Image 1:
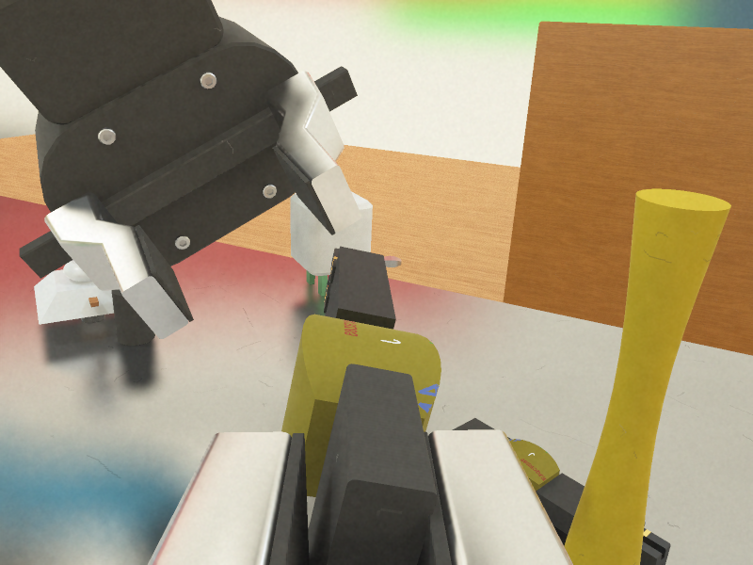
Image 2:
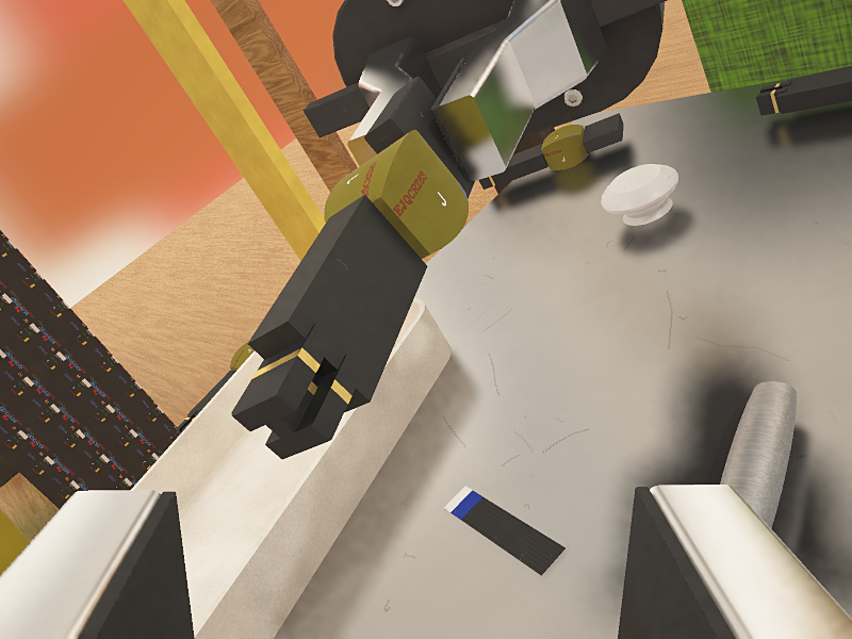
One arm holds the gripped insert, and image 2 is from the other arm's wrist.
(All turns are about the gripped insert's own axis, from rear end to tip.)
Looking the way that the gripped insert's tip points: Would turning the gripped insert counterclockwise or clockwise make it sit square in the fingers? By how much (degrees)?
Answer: 13° counterclockwise
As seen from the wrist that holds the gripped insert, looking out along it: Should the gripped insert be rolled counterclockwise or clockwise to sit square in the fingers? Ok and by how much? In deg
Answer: 13° counterclockwise
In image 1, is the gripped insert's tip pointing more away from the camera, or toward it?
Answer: Away
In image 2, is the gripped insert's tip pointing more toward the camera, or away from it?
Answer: Toward
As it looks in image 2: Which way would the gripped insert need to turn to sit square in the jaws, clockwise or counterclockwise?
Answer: Clockwise
